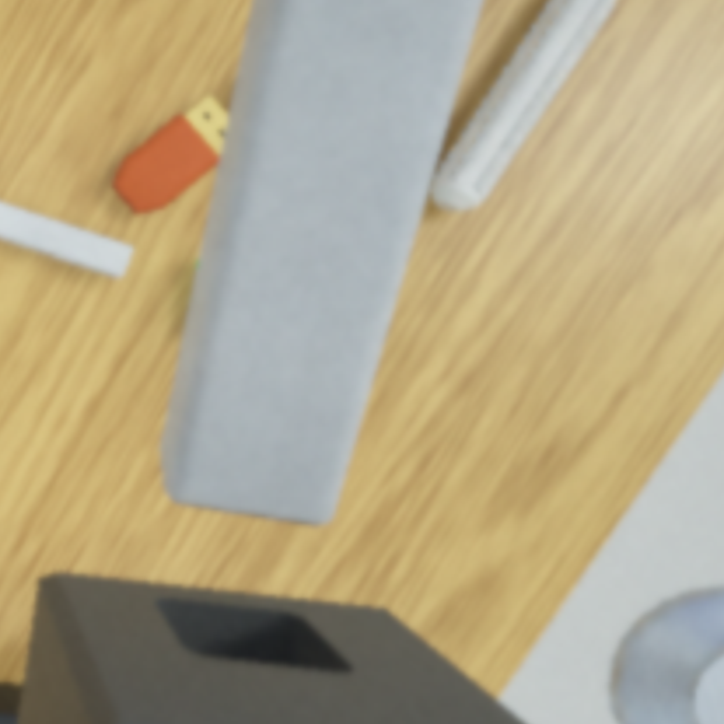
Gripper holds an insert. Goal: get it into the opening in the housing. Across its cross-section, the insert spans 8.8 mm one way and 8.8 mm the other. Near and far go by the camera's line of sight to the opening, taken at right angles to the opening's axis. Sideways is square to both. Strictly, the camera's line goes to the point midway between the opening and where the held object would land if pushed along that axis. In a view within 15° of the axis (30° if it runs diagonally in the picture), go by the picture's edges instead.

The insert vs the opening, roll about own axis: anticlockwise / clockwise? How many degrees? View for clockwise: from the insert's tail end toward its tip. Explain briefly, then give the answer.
Across its tip, its midline runs from x=160, y=473 to x=320, y=498
Matched to the opening, that would run from x=162, y=478 to x=316, y=493
So it's rolled about 9° clockwise
Answer: 9 degrees clockwise
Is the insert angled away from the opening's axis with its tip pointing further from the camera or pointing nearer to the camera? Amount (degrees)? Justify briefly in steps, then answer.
If it were straight, the insert would be seen about 78° from end-on
It's seen about 67° from end-on
Its tail end leans 78 - 67 = 11° nearer to the camera, so its tip points further from the camera
Answer: 11 degrees further
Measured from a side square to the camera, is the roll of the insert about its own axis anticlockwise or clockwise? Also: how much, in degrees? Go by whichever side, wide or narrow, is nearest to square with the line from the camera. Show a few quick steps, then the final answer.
Across its tip, its midline runs from x=160, y=473 to x=320, y=498
Square to the camera, that would run from x=161, y=468 to x=321, y=503
So it's rolled about 11° anticlockwise
Answer: 11 degrees anticlockwise
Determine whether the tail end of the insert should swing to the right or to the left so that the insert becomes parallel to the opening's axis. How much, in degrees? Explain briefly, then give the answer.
Tip at x=238, y=485
20 mm back along its center line: x=324, y=138
If it were straight, that would be at x=301, y=136
The difference has a component of 22.8 px to the right
At about 20.93 px/mm, that's 22.8 / 20.93 = 1.1 mm
Its tail end leans asin(1.1 / 20) = 3° that way, so its tip points to the left
Answer: 3 degrees left
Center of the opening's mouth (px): x=247, y=632
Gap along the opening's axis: 8.5 mm
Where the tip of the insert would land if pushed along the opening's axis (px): x=214, y=618
